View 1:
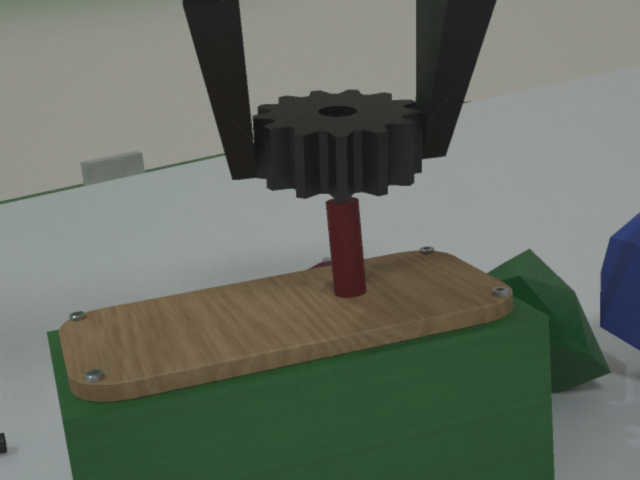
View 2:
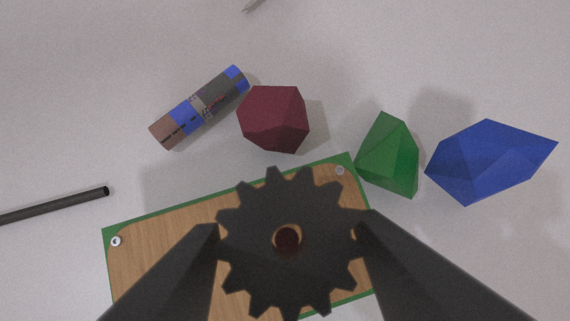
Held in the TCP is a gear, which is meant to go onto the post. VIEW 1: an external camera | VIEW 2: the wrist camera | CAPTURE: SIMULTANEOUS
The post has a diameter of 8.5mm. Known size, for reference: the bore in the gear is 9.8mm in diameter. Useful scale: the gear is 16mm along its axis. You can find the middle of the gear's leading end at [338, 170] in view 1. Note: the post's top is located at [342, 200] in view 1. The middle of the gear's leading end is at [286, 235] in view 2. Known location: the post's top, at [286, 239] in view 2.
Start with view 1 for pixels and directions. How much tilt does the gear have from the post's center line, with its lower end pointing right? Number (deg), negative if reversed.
-4

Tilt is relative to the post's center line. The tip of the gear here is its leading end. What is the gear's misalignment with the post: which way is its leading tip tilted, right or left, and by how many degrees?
Left, 4 degrees

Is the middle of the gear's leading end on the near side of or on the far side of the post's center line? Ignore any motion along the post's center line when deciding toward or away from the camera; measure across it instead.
Far side

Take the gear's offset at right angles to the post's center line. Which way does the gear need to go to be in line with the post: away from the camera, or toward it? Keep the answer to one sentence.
It needs to go toward the camera.

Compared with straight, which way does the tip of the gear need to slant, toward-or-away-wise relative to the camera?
Toward the camera
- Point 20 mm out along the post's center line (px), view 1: [334, 123]
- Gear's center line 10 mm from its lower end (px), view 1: [338, 133]
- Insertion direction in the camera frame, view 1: [0.10, 0.96, 0.26]
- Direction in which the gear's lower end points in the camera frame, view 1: [0.03, 0.92, 0.40]
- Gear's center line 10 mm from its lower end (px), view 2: [288, 239]
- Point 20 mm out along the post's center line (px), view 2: [286, 239]
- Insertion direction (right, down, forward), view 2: [0.01, 0.26, 0.97]
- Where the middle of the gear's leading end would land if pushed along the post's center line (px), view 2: [286, 235]
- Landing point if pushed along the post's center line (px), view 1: [341, 199]

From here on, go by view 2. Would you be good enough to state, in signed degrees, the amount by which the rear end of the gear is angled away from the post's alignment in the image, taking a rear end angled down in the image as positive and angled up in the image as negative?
+8°

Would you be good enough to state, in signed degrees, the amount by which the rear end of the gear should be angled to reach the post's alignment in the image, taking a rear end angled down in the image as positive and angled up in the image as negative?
-8°
